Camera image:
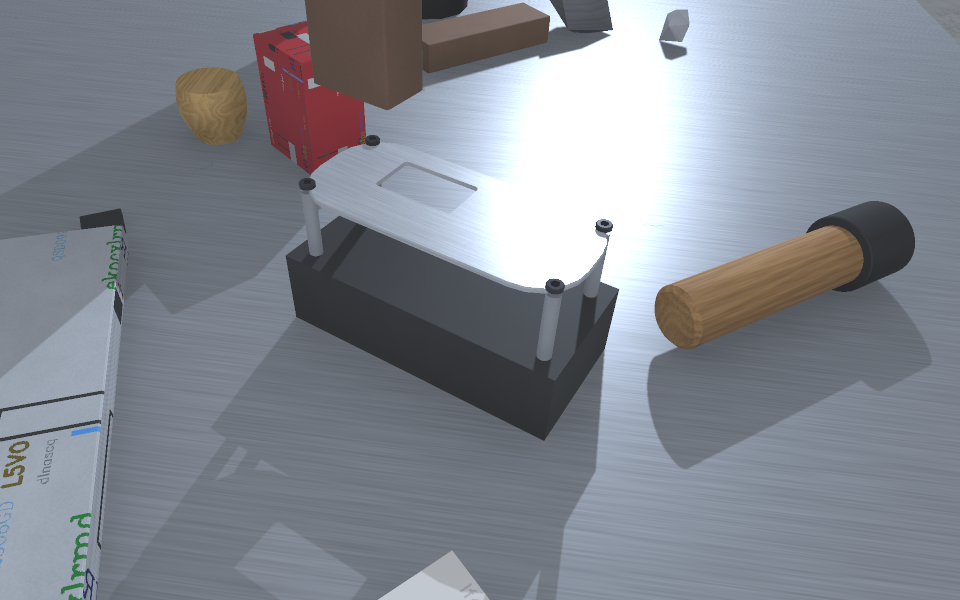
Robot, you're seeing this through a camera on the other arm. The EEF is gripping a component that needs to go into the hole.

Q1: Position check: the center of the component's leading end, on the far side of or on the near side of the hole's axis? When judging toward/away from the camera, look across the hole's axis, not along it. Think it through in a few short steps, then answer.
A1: Tip at (368,85), hole at (427,186)
Gap along the axis ≈ 32.6 mm
Pushed straight in, it lands at (373,173)
Its miss has a component of 13.7 px to the far side
Scale that way ≈ 1.56 px/mm
Offset = 13.7 / 1.56 = 8.8 mm
Answer: Far side
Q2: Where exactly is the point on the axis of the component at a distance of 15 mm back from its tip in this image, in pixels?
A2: (365,39)
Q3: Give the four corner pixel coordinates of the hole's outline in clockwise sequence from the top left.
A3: (374,184), (406,160), (479,188), (449,214)
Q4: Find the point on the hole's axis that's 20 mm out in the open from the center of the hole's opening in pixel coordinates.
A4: (426,134)
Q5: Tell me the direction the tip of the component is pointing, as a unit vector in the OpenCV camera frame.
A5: [-0.05, 0.74, 0.67]
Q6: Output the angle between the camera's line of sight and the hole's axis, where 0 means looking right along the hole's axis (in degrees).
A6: 57
